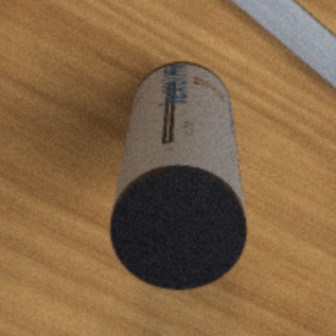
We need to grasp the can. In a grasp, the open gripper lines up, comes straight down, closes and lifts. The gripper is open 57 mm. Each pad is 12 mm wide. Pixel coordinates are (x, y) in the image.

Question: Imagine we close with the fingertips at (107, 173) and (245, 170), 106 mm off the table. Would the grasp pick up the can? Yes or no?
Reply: Yes
